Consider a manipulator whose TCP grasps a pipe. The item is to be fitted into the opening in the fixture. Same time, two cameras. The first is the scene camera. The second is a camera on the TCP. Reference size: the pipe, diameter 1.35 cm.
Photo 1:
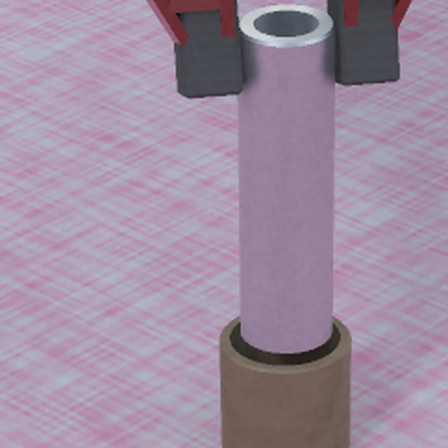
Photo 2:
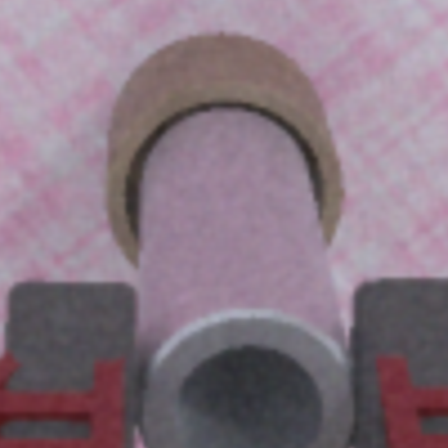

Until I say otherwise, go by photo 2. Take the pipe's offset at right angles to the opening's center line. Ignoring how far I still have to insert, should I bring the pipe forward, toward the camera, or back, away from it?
I should bring it back.
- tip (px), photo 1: (286, 329)
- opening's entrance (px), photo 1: (285, 337)
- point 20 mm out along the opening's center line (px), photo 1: (284, 215)
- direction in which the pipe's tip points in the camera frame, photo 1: [0.03, 0.82, 0.58]
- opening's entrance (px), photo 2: (224, 196)
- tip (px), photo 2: (225, 189)
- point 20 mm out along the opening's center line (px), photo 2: (233, 275)
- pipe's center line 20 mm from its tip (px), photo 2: (233, 268)
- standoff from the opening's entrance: 1.9 mm
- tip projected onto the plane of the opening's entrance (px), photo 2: (224, 182)
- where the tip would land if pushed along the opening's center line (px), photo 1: (286, 341)
